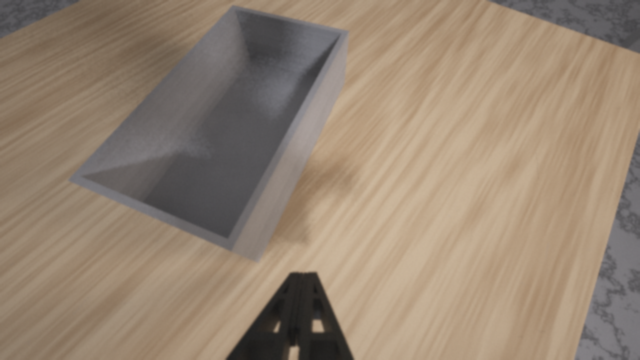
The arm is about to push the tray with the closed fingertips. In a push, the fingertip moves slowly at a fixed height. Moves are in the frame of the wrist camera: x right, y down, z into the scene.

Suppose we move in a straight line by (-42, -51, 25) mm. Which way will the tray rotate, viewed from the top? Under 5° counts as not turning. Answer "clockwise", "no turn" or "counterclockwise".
clockwise

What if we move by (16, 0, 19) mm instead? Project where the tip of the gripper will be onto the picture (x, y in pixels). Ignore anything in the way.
(334, 265)
